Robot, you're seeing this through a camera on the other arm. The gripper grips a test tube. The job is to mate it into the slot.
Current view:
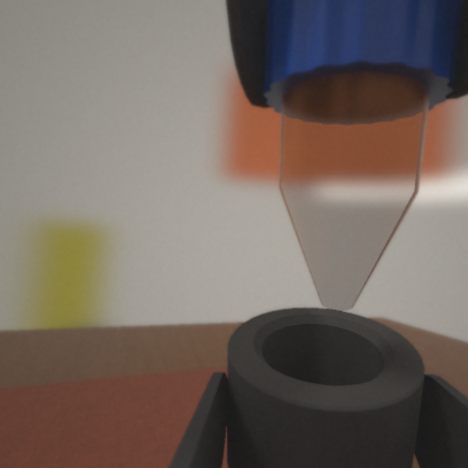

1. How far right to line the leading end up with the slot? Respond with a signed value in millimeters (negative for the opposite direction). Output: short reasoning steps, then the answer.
Leading end at [336, 304], slot at [321, 341]
Gap along the axis ≈ 11.7 mm
Pushed straight in, it lands at [333, 357]
Its miss has a component of 12.5 px right
Scale that way ≈ 4.55 px/mm
Offset = 12.5 / 4.55 = 2.7 mm
So: -2.7
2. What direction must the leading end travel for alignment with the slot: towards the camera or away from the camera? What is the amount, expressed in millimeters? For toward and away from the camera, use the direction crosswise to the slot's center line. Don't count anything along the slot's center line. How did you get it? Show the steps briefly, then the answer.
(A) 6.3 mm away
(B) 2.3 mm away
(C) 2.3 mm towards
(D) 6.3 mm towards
Leading end at [336, 304], slot at [321, 341]
Gap along the axis ≈ 11.7 mm
Pushed straight in, it lands at [333, 357]
Its miss has a component of 14.1 px towards the camera
Scale that way ≈ 2.25 px/mm
Offset = 14.1 / 2.25 = 6.3 mm
So: A
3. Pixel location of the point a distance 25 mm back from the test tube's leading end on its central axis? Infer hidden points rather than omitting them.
[345, 180]
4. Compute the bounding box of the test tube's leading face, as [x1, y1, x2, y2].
[321, 299, 352, 310]
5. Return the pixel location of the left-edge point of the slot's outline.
[263, 334]
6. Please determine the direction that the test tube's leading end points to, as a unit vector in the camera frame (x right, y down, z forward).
[-0.04, 0.99, 0.16]
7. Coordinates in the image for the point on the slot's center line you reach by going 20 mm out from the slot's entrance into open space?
[327, 258]
